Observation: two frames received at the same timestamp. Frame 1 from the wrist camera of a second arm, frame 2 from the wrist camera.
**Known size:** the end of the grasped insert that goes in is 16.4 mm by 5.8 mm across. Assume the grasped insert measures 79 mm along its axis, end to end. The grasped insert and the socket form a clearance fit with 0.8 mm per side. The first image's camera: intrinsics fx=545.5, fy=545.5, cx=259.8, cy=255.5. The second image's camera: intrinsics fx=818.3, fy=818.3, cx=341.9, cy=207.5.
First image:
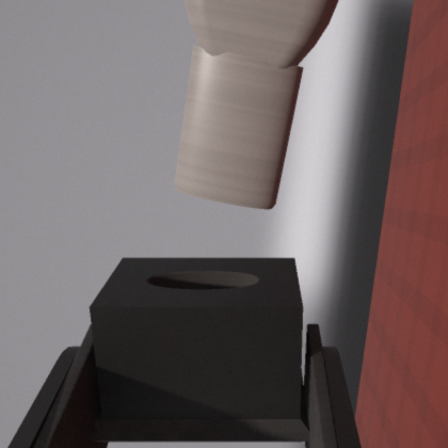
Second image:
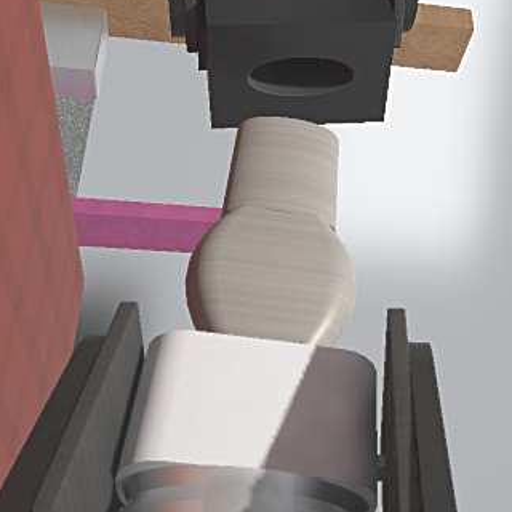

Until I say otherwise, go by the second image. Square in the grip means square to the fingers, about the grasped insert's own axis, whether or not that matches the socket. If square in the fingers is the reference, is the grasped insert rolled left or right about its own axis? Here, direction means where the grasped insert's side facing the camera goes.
Right
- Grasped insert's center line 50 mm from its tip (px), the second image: [259, 395]

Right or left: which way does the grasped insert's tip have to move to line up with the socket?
Right

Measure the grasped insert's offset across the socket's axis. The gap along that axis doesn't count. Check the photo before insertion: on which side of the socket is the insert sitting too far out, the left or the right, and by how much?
The left, 4 mm
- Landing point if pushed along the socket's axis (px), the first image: [226, 275]
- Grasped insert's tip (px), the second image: [289, 132]
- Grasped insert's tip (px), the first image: [224, 198]
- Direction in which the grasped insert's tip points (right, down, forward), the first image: [-0.18, 0.92, 0.33]

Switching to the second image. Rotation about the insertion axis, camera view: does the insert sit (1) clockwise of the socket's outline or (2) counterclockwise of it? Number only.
1

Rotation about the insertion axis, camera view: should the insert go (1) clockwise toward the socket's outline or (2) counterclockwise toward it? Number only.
2

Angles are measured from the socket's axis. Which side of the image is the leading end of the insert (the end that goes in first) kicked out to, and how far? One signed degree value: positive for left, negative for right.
-10°

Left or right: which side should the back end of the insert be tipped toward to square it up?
Right

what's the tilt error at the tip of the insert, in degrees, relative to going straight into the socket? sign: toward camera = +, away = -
-2°

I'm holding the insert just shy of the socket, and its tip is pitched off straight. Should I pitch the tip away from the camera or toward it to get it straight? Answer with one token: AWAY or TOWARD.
TOWARD
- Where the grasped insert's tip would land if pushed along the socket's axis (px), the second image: [280, 85]
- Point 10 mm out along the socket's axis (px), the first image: [200, 221]
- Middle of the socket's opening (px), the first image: [203, 279]
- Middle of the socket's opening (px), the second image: [301, 76]
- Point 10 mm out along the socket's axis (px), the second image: [309, 111]
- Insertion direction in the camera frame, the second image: [-0.16, -0.67, 0.72]

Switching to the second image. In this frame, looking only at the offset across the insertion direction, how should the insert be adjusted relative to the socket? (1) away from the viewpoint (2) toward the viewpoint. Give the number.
2

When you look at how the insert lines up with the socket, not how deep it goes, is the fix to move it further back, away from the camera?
No

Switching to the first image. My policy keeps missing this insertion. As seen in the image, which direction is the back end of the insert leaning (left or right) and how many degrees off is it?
Right, 11 degrees

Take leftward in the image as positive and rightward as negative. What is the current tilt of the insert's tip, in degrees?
11°
